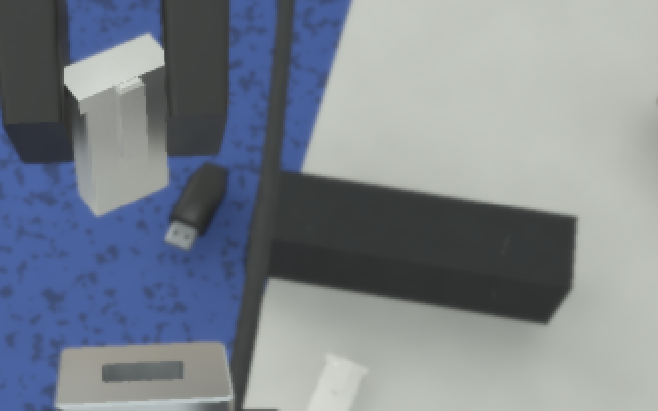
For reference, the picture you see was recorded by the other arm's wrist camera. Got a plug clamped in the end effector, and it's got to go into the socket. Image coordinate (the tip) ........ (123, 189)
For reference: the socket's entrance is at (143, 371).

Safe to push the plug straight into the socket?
Not yet. Swing the plug's back end 29 degrees to the far side, pivoting on its tip. Roll it 28 degrees clockwise, as seen from its back end. Move the plug 1.3 mm right and 2.6 mm to the near side. Then slide it straight in.
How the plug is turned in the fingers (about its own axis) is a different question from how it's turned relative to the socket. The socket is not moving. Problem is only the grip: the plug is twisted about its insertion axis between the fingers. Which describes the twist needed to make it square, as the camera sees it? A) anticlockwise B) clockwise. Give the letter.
B
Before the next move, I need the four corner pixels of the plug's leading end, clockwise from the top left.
(77, 193), (149, 161), (170, 185), (96, 219)
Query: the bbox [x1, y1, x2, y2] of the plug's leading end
[77, 161, 170, 219]
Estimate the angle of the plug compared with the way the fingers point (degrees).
57 degrees
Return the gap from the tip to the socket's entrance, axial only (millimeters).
24.1 mm
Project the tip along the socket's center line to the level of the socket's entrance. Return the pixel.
(133, 363)
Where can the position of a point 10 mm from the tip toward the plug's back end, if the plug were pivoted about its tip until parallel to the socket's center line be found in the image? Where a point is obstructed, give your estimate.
(119, 109)
